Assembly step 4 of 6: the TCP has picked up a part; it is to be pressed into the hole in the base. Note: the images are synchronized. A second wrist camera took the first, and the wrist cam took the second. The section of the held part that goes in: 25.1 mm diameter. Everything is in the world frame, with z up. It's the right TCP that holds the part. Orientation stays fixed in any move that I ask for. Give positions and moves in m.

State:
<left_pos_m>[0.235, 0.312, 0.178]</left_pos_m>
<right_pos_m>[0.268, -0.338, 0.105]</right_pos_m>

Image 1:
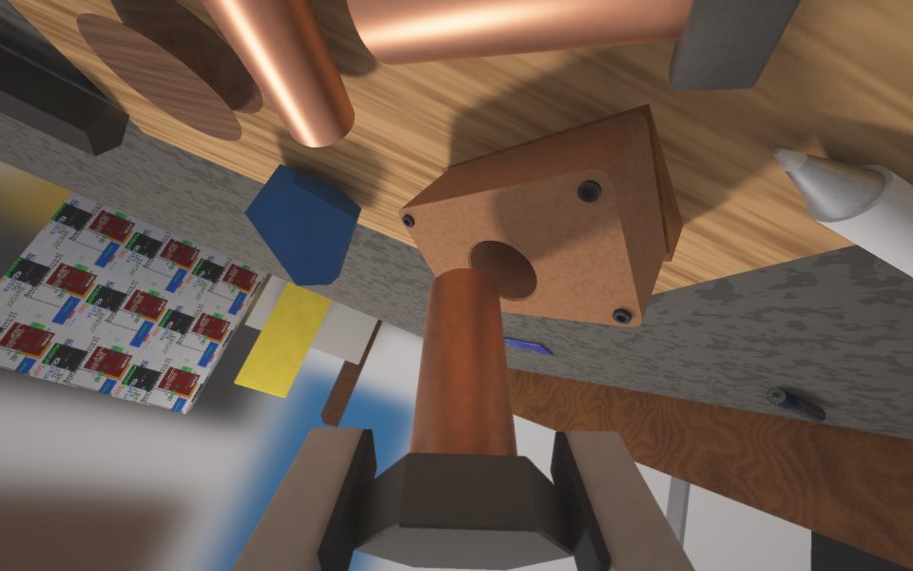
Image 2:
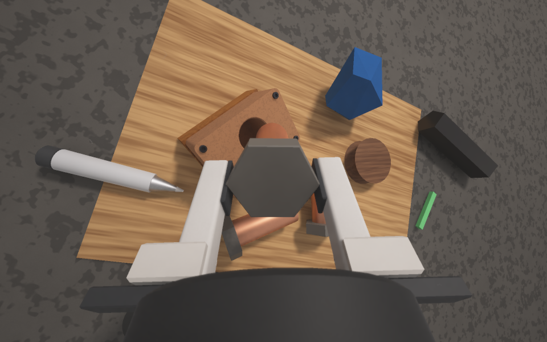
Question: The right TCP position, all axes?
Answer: [0.268, -0.338, 0.105]
